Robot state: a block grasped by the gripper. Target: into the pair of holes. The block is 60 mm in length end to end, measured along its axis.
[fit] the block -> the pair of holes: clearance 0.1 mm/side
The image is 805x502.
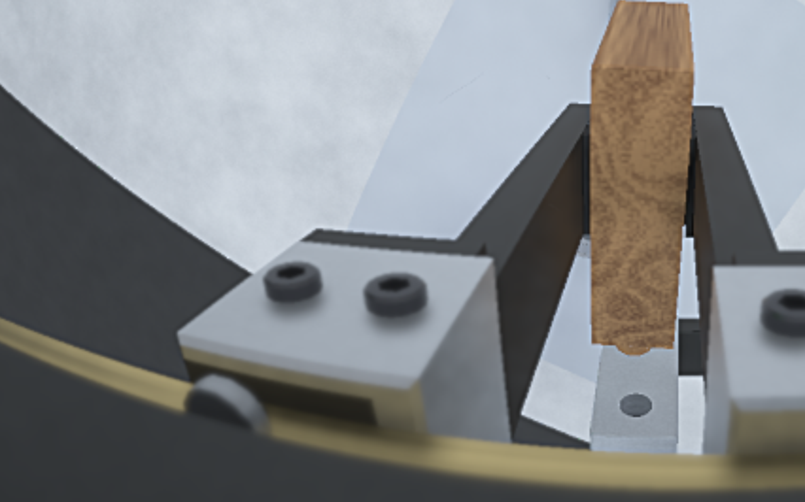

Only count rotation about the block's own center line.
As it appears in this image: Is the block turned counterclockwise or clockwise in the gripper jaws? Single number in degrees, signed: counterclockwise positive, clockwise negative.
0.0
